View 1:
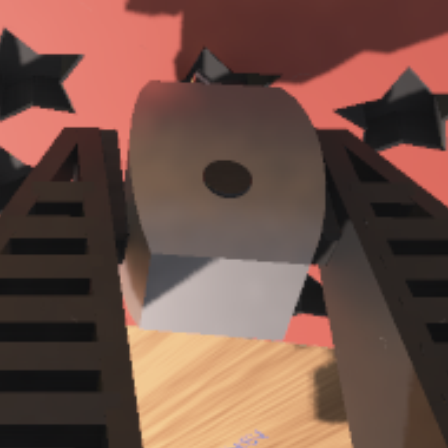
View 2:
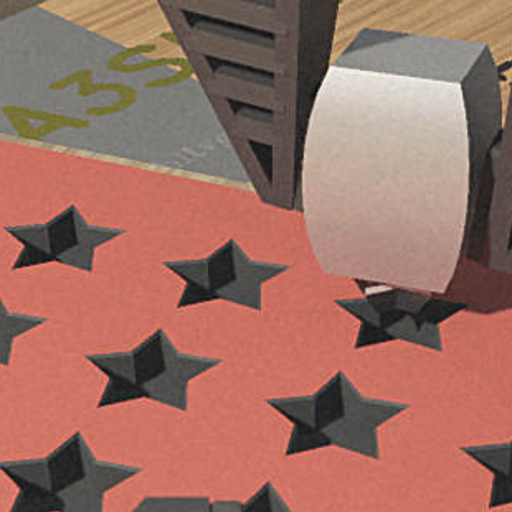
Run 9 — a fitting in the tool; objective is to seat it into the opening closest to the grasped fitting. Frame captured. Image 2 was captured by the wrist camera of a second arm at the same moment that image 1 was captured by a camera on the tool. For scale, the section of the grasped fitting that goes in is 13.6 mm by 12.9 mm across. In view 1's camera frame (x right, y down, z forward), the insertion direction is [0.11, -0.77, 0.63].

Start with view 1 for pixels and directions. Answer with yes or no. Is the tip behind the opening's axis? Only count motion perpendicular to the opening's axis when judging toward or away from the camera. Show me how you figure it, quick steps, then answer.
View 1: tip at (205, 94), opening at (212, 98)
View 2: tip at (395, 299), opening at (400, 315)
Let g be the gap along the axis, d the offset away from view 1's camera, and s the offset to the right in view 1
s ≈ -0.9 mm
In view 1 it looks -0.6 mm out along the axis: 0.72 g + 0.69 d = -0.6
In view 2 it looks 2.1 mm out along the axis: 0.82 g - 0.57 d - 0.04 s = 2.1
Solving: g = 1.1 mm, d = -2.0 mm
So: No
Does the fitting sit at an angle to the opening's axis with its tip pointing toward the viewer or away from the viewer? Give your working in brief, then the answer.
If it were straight, the fitting would be seen about 46° from end-on
It's seen about 40° from end-on
Its back end leans 46 - 40 = 6° toward the viewer, so its tip points away from the viewer
So: Away
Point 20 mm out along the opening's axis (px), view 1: (219, 218)
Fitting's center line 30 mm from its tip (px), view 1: (218, 272)
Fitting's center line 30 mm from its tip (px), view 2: (408, 83)
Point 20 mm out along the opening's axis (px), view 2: (405, 183)
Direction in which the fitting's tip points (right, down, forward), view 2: [0.01, 0.78, 0.62]
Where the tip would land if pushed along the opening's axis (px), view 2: (394, 306)
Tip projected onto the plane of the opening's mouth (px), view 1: (204, 88)
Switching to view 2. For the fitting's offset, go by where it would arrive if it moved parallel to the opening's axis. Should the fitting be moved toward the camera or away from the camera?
toward the camera
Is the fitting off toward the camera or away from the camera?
away from the camera
